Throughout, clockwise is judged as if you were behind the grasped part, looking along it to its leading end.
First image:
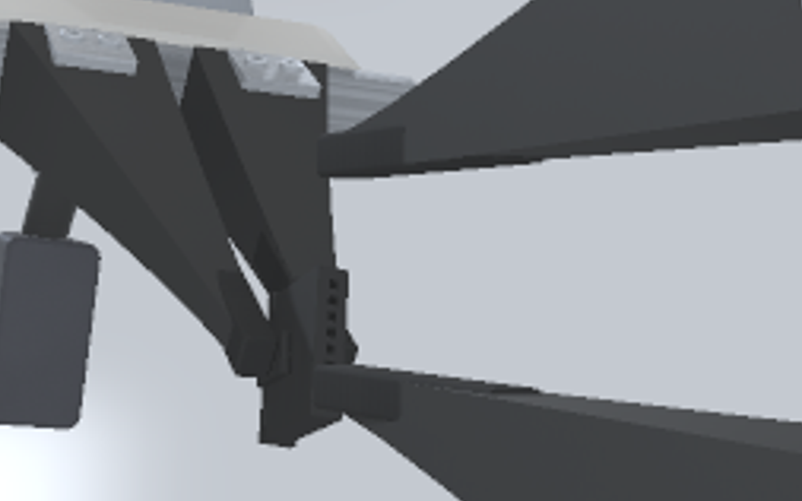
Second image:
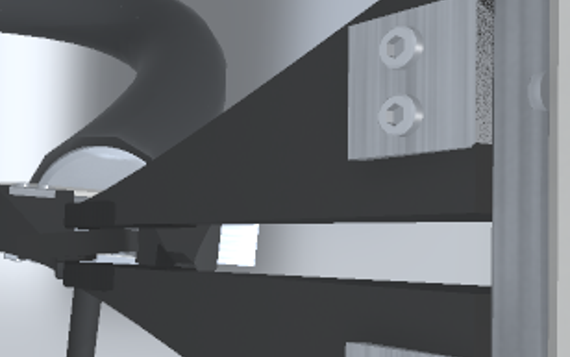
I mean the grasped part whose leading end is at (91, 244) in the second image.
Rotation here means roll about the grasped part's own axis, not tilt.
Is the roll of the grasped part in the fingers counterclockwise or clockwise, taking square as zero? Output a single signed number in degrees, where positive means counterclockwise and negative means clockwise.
5
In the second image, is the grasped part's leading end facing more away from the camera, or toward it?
Away
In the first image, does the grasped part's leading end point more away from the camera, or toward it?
Toward
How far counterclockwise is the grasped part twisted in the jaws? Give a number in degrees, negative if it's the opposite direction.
5
